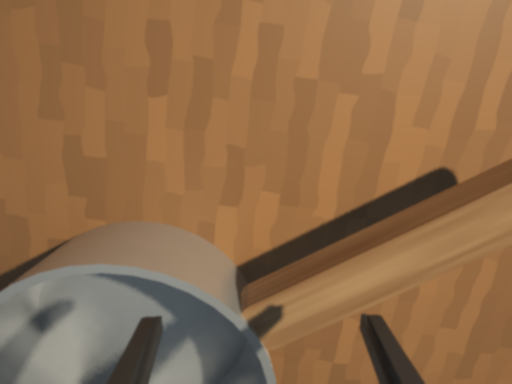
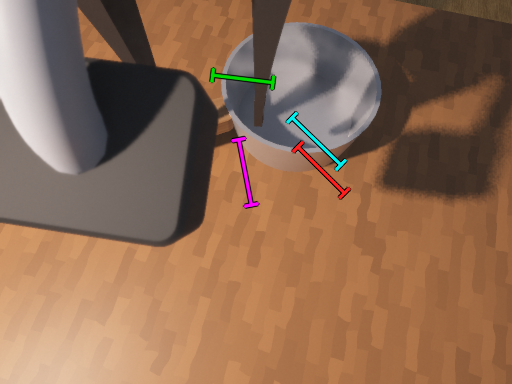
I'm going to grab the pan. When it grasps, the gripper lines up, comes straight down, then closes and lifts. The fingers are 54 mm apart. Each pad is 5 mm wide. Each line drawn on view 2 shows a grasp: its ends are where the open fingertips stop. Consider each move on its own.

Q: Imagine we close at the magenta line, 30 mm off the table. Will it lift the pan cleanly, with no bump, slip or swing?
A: No

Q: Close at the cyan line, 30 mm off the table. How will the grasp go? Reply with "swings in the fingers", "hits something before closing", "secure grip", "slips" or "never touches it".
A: swings in the fingers

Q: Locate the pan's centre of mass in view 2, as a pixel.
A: (285, 108)
